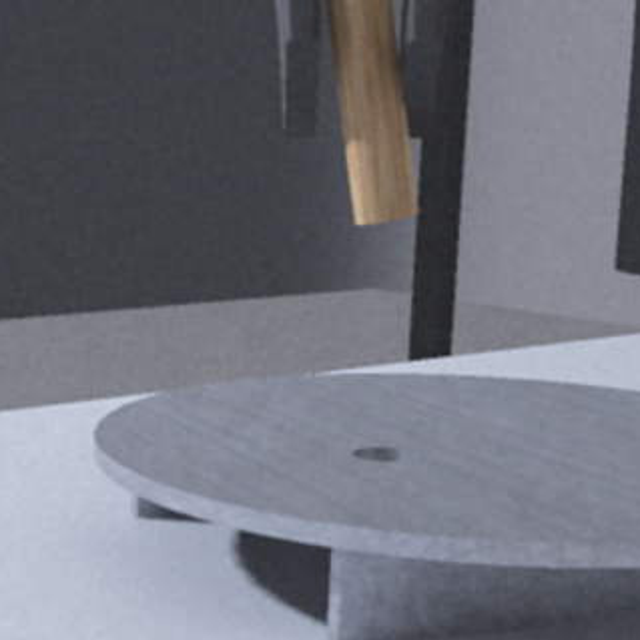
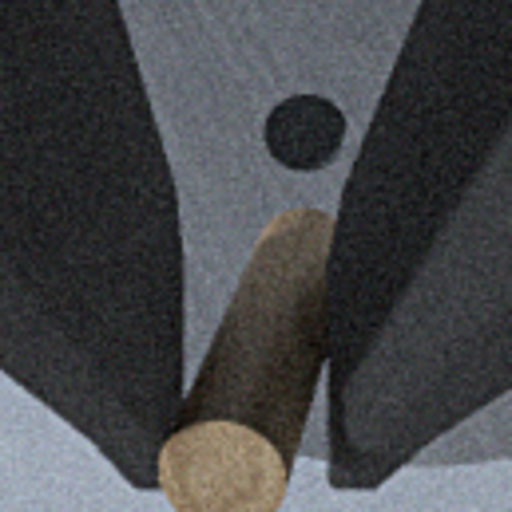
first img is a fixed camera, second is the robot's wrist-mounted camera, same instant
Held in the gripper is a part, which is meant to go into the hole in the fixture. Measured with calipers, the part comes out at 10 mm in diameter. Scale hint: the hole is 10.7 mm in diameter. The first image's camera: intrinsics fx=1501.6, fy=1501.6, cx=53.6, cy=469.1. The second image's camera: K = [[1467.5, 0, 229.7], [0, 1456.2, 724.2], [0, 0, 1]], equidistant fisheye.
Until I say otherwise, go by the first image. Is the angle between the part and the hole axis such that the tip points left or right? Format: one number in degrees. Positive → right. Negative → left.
10.5
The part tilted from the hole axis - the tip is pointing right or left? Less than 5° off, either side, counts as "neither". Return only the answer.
right
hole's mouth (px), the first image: (384, 454)
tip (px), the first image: (387, 219)
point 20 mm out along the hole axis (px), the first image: (391, 336)
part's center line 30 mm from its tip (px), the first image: (362, 29)
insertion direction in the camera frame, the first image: [0.00, 0.97, 0.24]
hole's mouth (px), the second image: (305, 133)
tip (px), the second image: (305, 252)
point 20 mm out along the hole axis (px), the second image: (313, 185)
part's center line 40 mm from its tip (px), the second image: (235, 439)
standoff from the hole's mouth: 39.2 mm
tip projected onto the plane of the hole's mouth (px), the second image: (291, 136)
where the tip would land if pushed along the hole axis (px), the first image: (374, 454)
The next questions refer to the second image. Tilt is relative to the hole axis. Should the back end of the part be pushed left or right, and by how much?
Right, 10.4°
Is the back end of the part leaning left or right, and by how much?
Left, 10.4°
